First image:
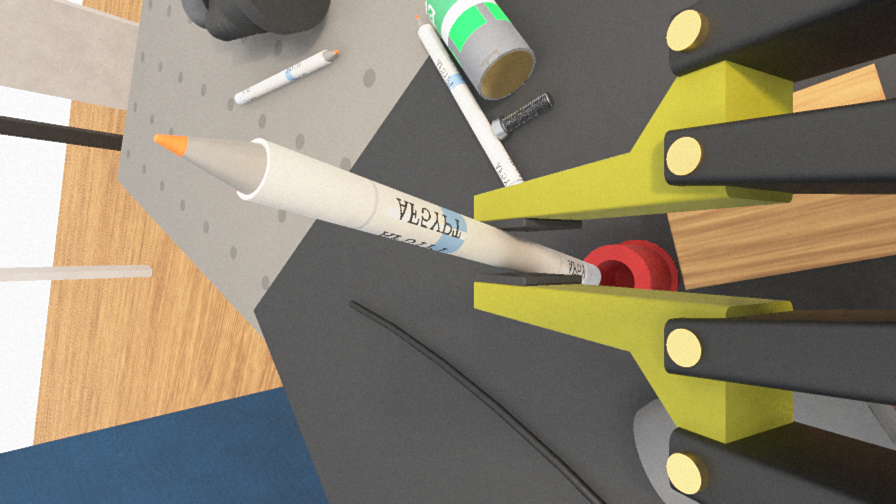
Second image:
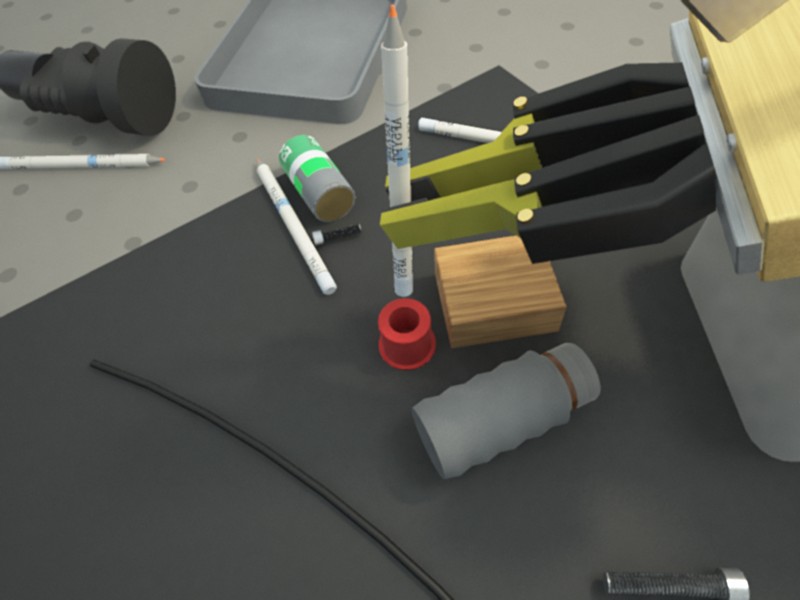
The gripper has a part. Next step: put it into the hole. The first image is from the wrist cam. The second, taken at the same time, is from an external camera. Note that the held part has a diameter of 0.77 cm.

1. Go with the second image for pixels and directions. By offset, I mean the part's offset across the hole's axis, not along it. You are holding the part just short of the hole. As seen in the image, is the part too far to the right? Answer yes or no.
Yes
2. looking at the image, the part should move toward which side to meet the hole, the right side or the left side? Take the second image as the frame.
the left side
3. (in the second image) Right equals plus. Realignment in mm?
-1 mm
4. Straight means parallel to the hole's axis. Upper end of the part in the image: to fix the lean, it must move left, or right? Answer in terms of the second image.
left
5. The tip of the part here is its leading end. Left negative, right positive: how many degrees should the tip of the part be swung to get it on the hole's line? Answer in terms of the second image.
3°
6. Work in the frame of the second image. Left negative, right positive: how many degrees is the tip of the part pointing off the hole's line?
-3°
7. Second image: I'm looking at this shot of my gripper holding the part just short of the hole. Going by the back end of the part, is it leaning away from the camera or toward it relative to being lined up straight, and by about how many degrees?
Away from the camera, 9°
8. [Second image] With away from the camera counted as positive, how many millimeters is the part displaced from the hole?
2 mm
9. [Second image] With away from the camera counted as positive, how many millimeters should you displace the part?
-2 mm
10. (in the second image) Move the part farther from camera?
No
